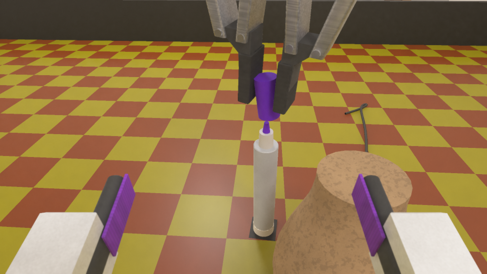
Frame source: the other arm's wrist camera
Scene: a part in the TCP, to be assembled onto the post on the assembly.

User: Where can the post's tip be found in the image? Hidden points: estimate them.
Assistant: (266, 122)
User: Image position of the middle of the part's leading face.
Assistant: (269, 115)
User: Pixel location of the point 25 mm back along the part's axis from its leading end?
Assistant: (266, 82)
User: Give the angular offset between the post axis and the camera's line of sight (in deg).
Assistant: 56°
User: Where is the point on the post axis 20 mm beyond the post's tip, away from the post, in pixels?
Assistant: (267, 98)
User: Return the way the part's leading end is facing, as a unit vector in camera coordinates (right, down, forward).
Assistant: [0.13, 0.82, 0.56]
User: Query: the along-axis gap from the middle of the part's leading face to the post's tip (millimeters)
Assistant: 9 mm
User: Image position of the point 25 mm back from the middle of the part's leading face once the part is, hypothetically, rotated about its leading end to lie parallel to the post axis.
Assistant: (270, 83)
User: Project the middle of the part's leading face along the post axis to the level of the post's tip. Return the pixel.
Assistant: (268, 125)
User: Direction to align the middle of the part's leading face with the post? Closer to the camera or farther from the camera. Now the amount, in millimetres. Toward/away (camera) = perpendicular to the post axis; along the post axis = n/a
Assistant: farther, 4 mm
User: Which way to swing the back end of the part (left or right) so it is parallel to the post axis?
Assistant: right
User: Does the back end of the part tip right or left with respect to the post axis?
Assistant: left
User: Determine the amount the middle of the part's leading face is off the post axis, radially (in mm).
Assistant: 5 mm
